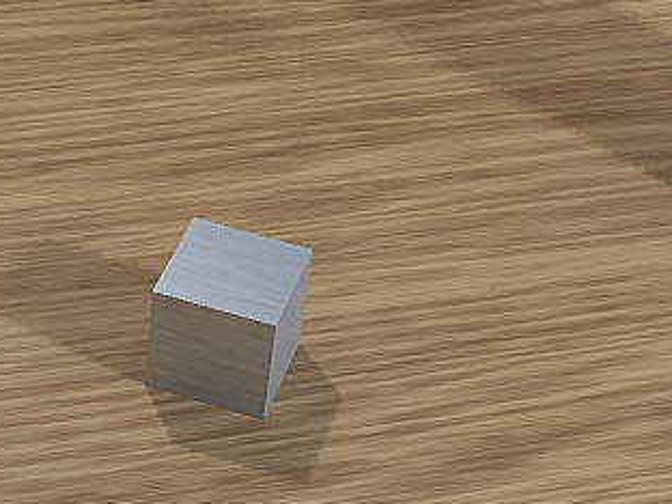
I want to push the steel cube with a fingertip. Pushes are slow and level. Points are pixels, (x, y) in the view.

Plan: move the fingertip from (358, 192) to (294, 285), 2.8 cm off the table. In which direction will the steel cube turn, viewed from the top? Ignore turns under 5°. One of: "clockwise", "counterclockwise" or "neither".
clockwise

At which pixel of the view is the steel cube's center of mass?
(228, 318)
